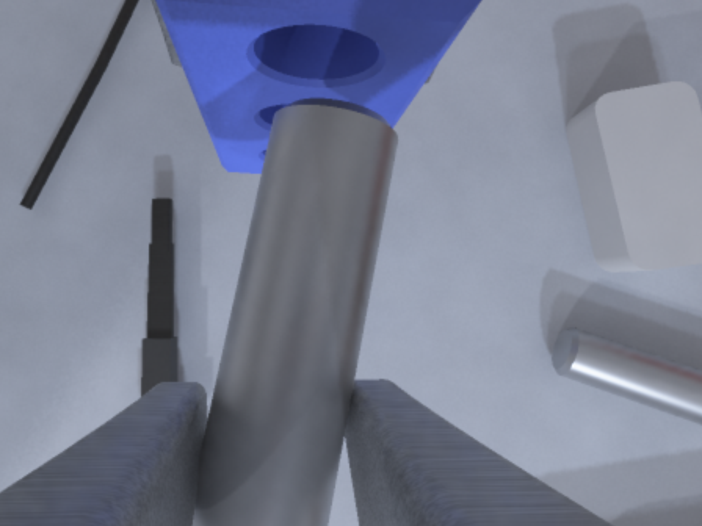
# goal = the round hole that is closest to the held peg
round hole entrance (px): (315, 60)
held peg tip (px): (337, 119)
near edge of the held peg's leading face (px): (339, 100)
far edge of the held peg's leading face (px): (335, 134)
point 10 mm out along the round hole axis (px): (311, 129)
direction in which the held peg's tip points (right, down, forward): [0.20, -0.97, 0.14]
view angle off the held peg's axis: 70°
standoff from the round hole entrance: 8.4 mm
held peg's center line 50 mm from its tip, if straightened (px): (315, 515)
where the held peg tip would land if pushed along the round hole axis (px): (340, 60)
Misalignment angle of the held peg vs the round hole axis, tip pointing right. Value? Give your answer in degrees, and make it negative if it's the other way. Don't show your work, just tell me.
+8
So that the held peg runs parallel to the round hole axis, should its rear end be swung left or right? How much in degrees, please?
right, 8°
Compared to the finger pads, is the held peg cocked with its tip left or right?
right
